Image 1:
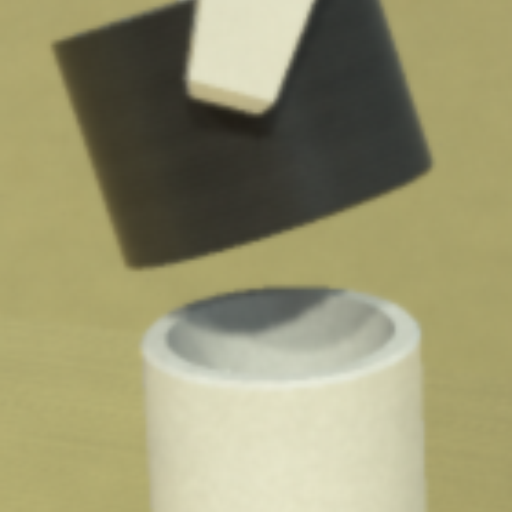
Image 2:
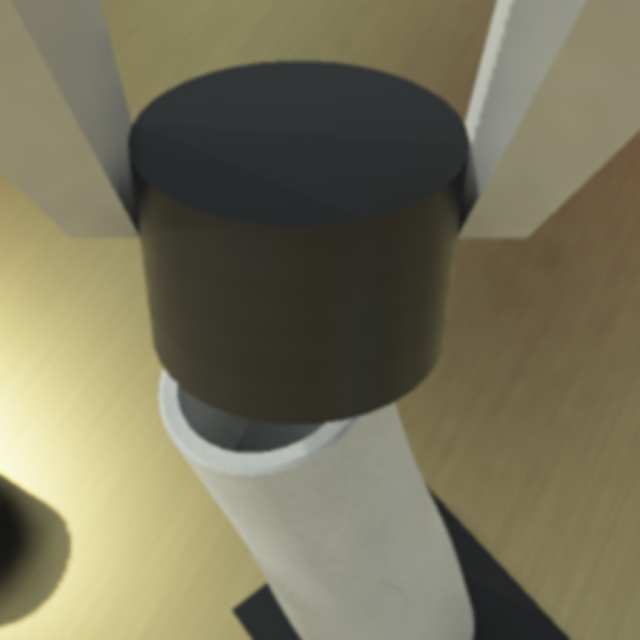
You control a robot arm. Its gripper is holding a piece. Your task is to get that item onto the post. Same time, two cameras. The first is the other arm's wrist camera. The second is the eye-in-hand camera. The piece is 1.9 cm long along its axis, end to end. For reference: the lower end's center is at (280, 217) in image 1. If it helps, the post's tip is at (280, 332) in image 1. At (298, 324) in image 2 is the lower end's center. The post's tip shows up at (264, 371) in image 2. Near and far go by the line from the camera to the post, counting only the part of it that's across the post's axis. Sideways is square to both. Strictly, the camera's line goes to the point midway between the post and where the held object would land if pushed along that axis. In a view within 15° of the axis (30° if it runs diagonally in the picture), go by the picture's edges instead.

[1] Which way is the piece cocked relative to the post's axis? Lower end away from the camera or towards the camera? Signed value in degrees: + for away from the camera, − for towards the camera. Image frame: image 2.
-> -9
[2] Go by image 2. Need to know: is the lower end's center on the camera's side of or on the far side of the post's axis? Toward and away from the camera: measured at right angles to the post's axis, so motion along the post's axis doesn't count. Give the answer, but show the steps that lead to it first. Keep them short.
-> Image 2: lower end at (298, 324), post at (264, 371)
Image 1: lower end at (280, 217), post at (280, 332)
Let g be the gap along the axis, d the offset away from image 2's camera, and s the offset to the right in image 2
s ≈ 4.8 mm
In image 2 it looks 2.4 mm out along the axis: 0.6 g + 0.8 d - 0.03 s = 2.4
In image 1 it looks 9.4 mm out along the axis: 0.94 g - 0.15 d + 0.32 s = 9.4
Solving: g = 7.9 mm, d = -2.8 mm
Answer: camera's side
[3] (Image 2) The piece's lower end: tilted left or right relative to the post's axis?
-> left
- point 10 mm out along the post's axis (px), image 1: (275, 215)
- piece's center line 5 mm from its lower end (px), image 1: (261, 159)
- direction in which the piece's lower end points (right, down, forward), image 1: [0.31, 0.95, 0.07]
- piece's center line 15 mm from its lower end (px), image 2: (298, 181)
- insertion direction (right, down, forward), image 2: [0.25, 0.55, 0.80]
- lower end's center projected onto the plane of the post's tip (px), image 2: (318, 371)
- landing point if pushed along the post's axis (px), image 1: (284, 308)
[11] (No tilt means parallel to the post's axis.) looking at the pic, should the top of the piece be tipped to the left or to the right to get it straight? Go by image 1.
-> right
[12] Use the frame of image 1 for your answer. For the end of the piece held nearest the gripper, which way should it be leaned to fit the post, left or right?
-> right
